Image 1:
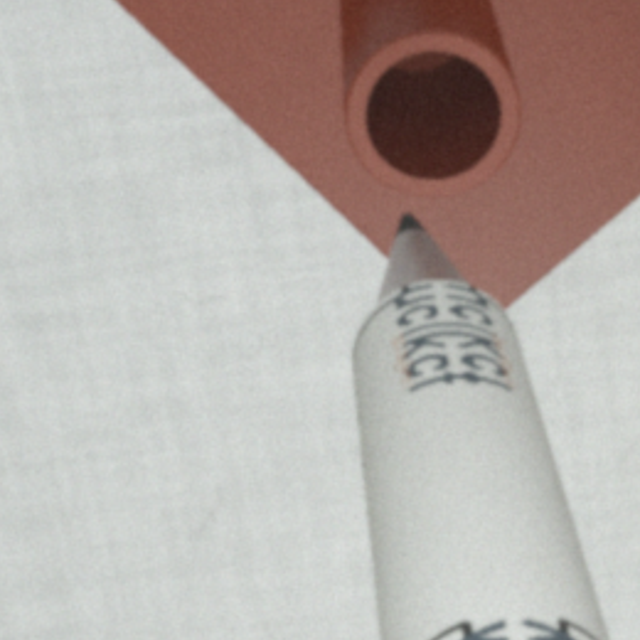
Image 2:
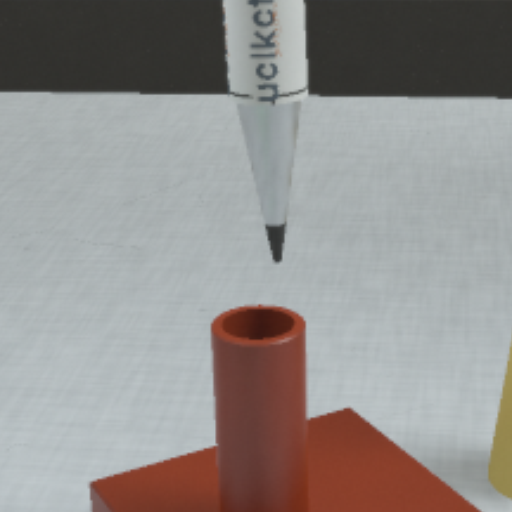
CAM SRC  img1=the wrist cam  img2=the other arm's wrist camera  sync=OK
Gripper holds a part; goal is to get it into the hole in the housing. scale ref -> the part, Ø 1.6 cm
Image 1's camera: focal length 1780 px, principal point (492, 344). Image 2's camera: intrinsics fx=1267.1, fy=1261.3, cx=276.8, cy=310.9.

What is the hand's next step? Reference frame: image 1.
Shift the part 4.7 mm to the right and 5.4 mm toward the viewer. Then slide it straight in.
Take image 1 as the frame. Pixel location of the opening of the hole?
(433, 116)
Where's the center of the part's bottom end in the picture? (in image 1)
(407, 219)
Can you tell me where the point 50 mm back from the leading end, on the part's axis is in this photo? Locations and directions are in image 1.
(449, 426)
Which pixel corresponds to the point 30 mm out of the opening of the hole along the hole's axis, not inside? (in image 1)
(450, 215)
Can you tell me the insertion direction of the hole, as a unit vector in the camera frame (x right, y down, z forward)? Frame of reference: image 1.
[-0.09, -0.46, 0.88]
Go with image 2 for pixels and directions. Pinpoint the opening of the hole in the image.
(258, 323)
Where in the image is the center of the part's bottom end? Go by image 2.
(277, 261)
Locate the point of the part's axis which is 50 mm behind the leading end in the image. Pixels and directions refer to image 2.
(264, 27)
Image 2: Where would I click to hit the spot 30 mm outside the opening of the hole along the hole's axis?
(253, 197)
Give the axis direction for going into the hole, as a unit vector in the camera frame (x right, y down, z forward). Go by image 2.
[0.02, 0.91, 0.41]
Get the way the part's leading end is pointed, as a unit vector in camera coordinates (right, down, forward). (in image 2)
[0.05, 0.92, 0.38]
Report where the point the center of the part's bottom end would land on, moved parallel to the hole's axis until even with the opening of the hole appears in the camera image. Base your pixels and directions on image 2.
(279, 333)
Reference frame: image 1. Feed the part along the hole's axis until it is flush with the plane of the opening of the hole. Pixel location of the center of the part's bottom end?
(401, 163)
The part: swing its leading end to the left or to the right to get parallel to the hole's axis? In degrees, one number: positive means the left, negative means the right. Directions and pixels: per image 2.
1
